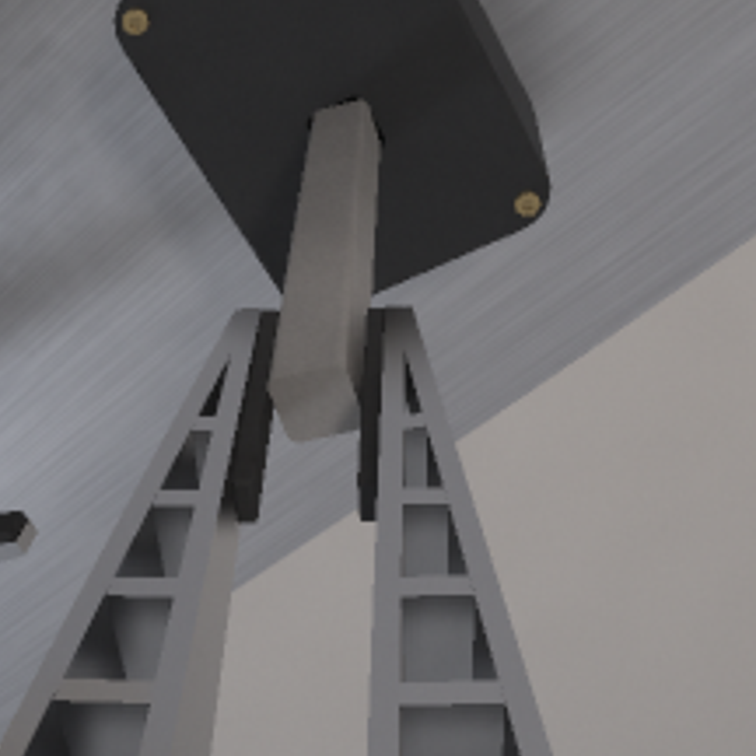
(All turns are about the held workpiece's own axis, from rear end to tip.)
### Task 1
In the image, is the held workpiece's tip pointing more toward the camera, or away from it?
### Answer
away

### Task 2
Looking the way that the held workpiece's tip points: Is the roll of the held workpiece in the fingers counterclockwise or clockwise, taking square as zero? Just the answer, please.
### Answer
counterclockwise
